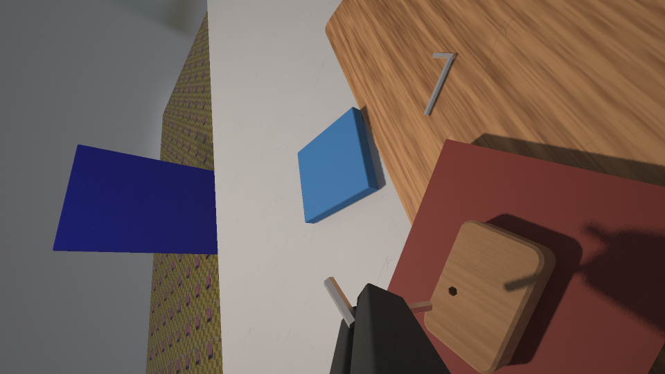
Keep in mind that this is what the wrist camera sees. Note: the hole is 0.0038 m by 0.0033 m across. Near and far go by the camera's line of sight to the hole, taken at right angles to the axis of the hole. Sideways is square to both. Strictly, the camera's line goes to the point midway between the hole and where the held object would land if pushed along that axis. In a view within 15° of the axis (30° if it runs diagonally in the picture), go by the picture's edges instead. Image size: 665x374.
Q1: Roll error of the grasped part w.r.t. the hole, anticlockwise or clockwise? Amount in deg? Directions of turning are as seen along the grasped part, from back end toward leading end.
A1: Can't tell exactly from this view: probably between 19 deg clockwise and 10 deg anticlockwise. A closer look or another angle would help.
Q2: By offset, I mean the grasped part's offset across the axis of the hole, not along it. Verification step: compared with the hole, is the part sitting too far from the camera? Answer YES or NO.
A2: NO
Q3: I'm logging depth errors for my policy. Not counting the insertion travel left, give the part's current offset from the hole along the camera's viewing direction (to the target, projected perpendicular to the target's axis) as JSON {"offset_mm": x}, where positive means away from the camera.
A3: {"offset_mm": -4.4}
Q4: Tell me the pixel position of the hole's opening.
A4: [452, 291]
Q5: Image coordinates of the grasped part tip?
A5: [428, 306]
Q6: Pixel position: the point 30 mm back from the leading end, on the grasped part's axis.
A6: [367, 315]
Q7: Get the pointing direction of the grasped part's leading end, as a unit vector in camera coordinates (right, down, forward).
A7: [0.76, 0.16, 0.63]
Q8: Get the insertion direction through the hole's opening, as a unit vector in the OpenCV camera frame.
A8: [0.76, 0.16, 0.63]
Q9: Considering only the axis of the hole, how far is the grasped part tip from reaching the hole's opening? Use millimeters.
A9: 26.1 mm
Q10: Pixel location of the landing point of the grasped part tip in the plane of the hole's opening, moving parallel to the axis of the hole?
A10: [465, 300]
